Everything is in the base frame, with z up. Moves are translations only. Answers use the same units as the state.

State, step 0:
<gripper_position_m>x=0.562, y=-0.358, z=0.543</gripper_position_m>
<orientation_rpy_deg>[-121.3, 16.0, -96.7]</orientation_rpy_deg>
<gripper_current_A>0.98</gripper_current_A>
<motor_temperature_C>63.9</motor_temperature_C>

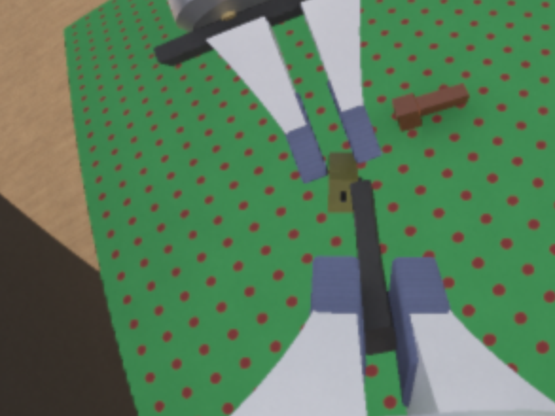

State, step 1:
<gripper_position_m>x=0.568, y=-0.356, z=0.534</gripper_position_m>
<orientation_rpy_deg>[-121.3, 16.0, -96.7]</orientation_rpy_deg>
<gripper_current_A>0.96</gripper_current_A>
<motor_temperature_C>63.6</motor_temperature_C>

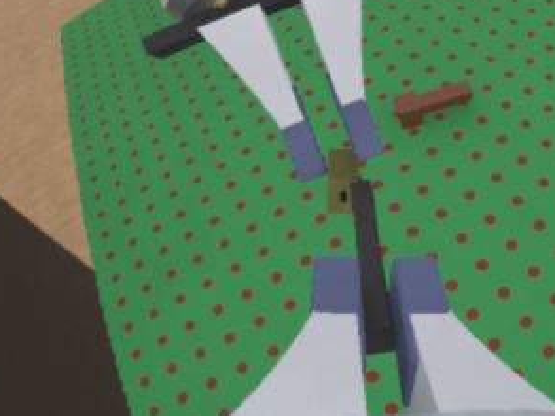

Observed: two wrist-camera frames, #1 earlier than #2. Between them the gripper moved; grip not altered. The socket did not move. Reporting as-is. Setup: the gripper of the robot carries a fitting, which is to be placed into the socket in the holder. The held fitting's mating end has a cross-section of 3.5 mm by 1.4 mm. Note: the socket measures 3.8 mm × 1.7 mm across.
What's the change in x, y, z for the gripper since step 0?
x=0.006, y=0.002, z=-0.009
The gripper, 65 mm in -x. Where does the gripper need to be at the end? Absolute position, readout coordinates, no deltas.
x=0.503, y=-0.356, z=0.534
